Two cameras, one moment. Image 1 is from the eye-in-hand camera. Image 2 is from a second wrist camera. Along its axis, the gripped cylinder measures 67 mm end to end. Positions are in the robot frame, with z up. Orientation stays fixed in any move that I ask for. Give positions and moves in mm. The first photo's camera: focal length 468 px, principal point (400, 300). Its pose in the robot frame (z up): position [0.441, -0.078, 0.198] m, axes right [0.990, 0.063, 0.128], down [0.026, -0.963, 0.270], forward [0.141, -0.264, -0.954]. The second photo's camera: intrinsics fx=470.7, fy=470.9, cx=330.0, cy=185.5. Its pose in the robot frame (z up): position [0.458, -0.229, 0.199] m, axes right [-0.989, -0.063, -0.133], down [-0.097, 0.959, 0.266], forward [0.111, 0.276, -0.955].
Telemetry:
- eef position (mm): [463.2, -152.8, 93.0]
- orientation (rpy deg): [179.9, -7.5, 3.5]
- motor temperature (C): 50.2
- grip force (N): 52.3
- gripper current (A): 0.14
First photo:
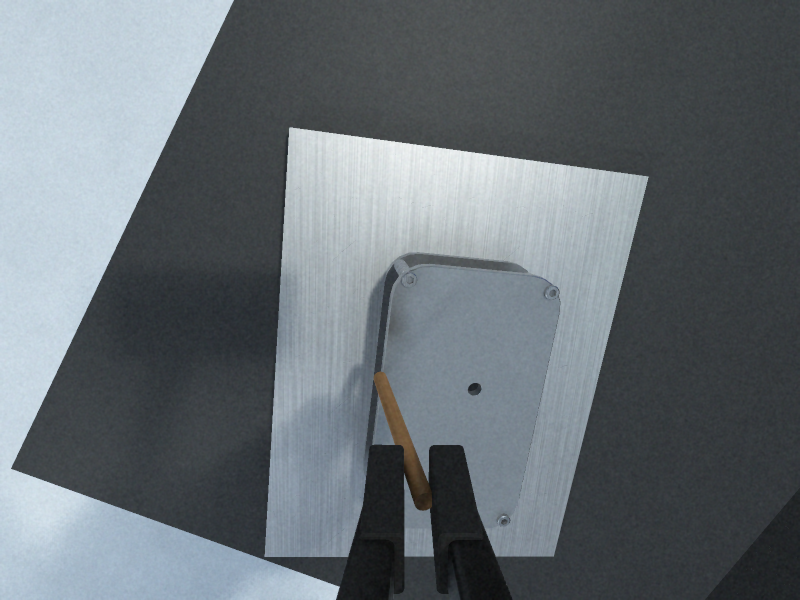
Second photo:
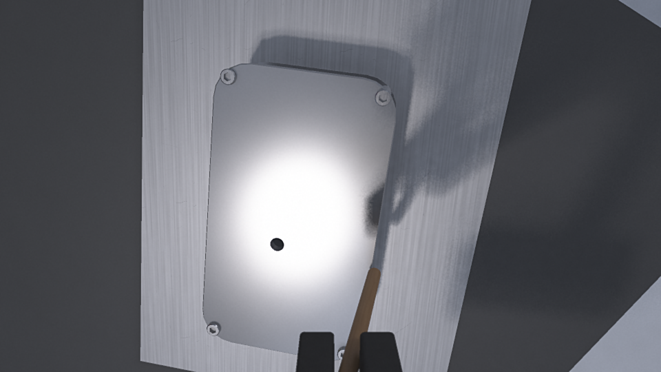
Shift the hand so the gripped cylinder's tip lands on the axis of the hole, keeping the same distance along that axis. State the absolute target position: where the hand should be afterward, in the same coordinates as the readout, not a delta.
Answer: [500.6, -158.9, 93.0]
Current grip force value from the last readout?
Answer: 52.3 N
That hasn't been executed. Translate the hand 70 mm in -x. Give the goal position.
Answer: [393.2, -152.8, 93.0]
